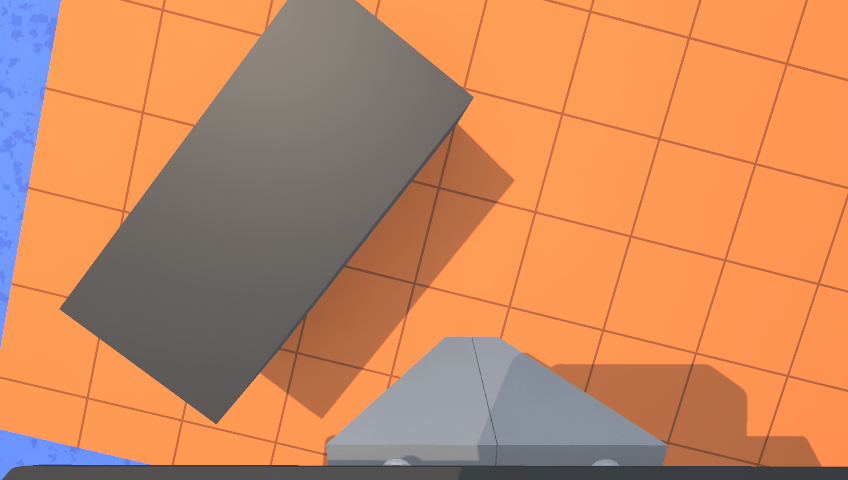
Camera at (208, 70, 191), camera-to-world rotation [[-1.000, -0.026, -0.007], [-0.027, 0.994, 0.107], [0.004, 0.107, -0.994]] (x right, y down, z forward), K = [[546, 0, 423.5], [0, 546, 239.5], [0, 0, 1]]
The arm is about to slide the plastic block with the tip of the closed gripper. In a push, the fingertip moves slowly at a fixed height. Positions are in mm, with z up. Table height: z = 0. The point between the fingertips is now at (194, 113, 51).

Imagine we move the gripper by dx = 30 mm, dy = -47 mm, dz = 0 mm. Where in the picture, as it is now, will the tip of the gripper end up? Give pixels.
(357, 164)

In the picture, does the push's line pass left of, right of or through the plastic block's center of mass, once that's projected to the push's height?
Right of it

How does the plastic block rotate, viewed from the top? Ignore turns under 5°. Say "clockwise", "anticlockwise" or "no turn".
anticlockwise

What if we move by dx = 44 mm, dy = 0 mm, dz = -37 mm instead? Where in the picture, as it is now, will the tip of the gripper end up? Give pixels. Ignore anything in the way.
(328, 310)

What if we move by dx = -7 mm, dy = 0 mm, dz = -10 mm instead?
(493, 338)

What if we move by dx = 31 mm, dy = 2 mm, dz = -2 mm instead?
(354, 349)

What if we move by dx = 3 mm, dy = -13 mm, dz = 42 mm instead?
(476, 346)

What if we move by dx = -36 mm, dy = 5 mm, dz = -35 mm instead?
(568, 332)

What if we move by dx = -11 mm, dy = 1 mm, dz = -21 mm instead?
(501, 330)
